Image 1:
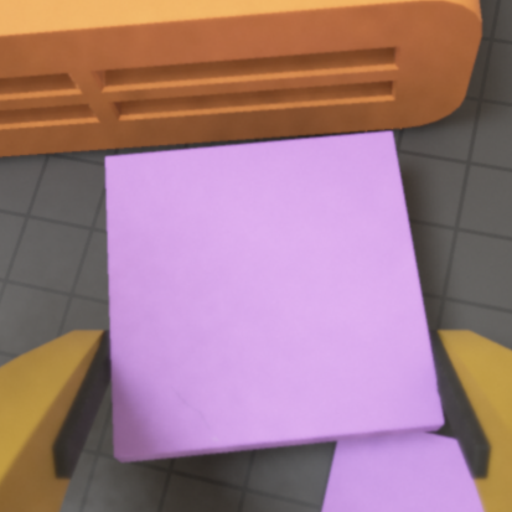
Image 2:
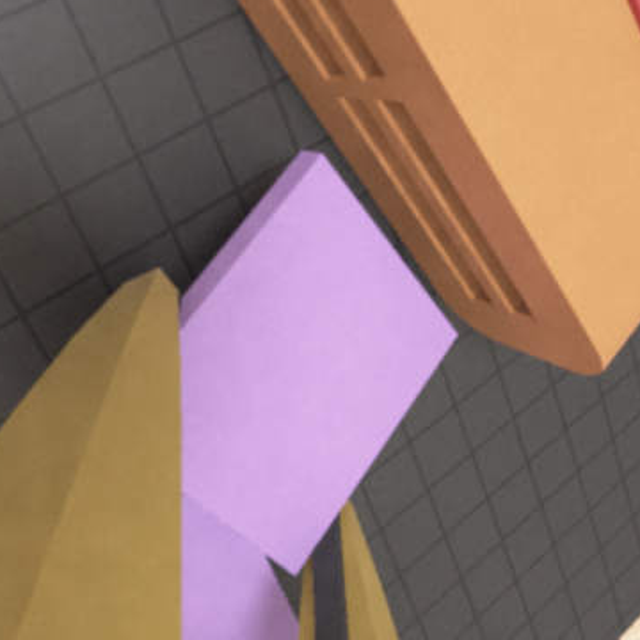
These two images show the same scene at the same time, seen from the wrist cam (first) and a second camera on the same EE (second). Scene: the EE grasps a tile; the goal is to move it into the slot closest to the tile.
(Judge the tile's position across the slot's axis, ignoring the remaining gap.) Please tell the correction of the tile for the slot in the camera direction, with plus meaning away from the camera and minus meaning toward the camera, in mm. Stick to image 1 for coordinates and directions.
+1.0 mm
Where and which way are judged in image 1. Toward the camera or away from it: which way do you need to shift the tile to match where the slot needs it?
Away
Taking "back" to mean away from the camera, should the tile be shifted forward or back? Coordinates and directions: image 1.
back
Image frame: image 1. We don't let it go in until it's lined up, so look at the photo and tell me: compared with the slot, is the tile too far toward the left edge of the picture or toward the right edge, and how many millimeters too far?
Toward the left edge, 0.7 mm
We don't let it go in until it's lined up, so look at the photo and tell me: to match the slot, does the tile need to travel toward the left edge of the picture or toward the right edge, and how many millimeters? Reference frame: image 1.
Toward the right edge, 0.7 mm
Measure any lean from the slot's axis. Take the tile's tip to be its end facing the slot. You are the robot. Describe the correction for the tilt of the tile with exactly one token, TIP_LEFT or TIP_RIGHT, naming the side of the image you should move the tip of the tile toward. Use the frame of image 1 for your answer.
TIP_RIGHT
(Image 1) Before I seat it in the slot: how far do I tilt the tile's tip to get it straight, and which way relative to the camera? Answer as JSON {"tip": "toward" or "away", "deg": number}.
{"tip": "toward", "deg": 4}
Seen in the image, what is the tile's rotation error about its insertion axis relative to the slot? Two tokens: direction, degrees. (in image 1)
clockwise 5
